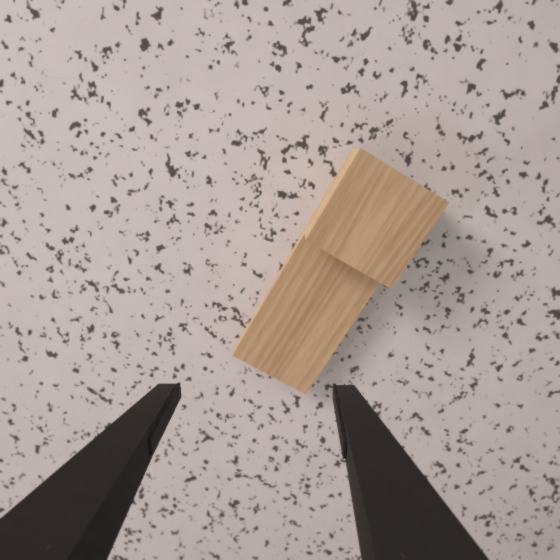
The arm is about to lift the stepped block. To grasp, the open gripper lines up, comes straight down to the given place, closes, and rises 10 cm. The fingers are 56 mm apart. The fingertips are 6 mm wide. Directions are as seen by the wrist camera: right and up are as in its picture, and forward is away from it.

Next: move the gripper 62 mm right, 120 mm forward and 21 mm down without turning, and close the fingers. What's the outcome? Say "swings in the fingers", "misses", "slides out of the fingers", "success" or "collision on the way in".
misses
